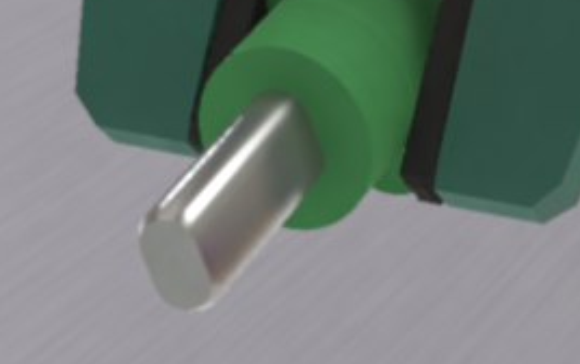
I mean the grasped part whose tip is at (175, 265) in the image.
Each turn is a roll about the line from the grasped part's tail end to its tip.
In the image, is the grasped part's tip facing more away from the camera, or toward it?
toward

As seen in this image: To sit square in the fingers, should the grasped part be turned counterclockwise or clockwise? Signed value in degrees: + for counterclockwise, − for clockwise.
-25
